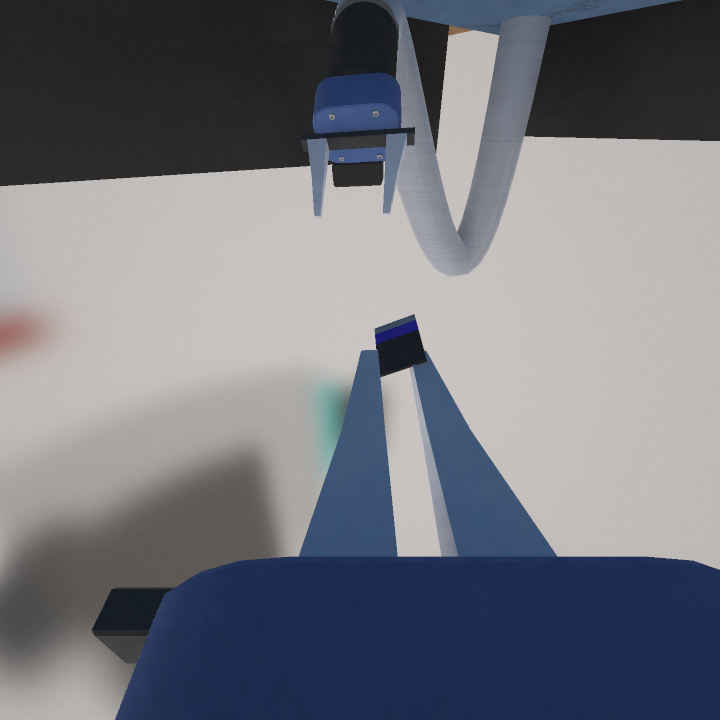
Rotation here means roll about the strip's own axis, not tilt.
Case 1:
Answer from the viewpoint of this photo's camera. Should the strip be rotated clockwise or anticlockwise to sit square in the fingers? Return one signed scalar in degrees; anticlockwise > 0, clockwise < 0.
-23
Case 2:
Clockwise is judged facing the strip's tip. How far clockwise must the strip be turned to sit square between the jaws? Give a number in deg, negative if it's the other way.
-23
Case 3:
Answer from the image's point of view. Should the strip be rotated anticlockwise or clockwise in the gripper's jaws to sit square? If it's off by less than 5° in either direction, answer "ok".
Clockwise
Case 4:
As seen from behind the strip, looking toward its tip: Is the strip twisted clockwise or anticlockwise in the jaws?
Anticlockwise
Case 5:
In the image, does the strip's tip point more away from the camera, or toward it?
Away
